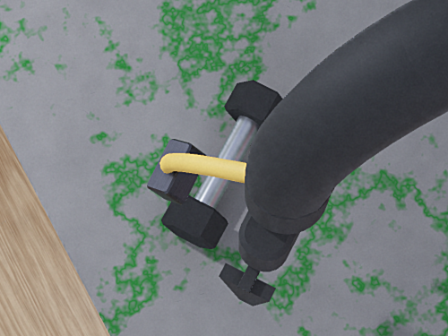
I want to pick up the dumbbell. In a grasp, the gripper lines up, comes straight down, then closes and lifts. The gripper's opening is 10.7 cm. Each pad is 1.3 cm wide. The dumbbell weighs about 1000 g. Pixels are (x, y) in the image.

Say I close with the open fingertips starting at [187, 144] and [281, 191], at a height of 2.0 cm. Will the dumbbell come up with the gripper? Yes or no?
Yes
